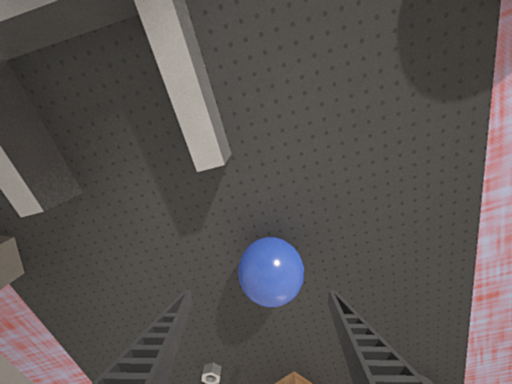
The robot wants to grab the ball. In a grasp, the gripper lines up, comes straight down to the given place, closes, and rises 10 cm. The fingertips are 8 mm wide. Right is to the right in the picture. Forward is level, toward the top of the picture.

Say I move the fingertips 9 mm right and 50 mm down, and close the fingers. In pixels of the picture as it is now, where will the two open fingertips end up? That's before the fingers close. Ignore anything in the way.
[223, 241] and [319, 241]

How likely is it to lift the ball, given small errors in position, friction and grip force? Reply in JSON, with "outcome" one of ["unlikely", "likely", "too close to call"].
{"outcome": "unlikely"}
